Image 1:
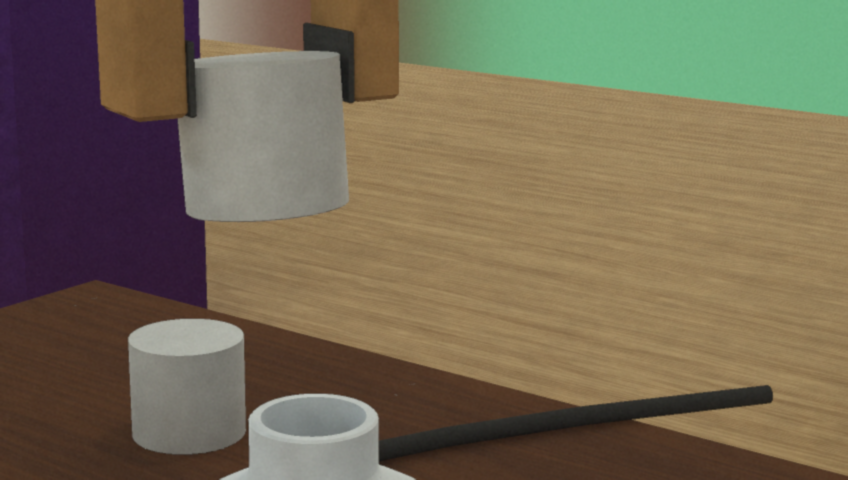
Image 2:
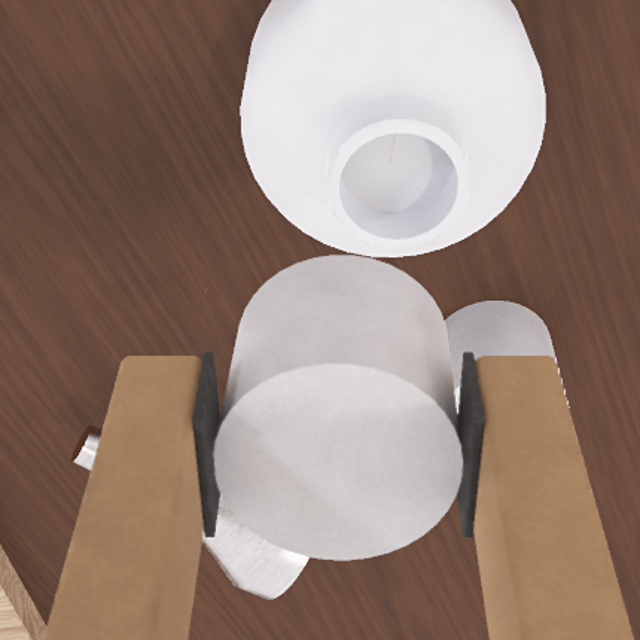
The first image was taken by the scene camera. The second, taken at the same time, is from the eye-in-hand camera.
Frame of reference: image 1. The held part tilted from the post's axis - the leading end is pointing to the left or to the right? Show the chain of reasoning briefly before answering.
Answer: Leading end at [268, 206]
30 mm back along its center line: [257, 67]
If it were straight, that would be at [265, 68]
The difference has a component of 8.8 px to the left
At about 4.74 px/mm, that's 8.8 / 4.74 = 1.9 mm
Its back end leans asin(1.9 / 30) = 4° that way, so its leading end points to the right
Answer: right
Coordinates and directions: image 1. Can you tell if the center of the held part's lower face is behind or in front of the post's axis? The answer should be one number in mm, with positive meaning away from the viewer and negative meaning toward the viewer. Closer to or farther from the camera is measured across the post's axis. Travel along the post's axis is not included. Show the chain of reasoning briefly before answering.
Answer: Image 1: leading end at [268, 206], post at [313, 416]
Image 2: leading end at [342, 348], post at [398, 188]
Let g be the gap along the axis, d the offset away from image 1's camera, and s the offset to the right in image 1
s ≈ -9.5 mm
In image 1 it looks 45.3 mm out along the axis: 0.93 g + 0.37 d + 0.01 s = 45.3
In image 2 it looks 25.3 mm out along the axis: 0.48 g - 0.74 d + 0.48 s = 25.3
Solving: g = 51.6 mm, d = -6.9 mm
Answer: -6.9
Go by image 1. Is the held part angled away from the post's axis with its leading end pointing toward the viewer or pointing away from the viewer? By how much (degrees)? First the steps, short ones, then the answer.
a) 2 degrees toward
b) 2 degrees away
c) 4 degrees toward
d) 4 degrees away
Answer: Leading end at [268, 206]
30 mm back along its center line: [257, 67]
If it were straight, that would be at [265, 68]
The difference has a component of 1.5 px away from the viewer
At about 0.72 px/mm, that's 1.5 / 0.72 = 2.1 mm
Its back end leans asin(2.1 / 30) = 4° that way, so its leading end points toward the viewer
Answer: c
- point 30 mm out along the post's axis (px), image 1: [312, 291]
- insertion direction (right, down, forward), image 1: [-0.01, 0.96, 0.26]
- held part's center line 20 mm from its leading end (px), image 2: [339, 419]
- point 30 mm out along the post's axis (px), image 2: [406, 267]
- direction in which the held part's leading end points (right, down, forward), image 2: [0.03, -0.54, 0.84]
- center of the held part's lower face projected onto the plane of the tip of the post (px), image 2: [341, 197]
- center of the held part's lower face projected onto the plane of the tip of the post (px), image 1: [271, 428]
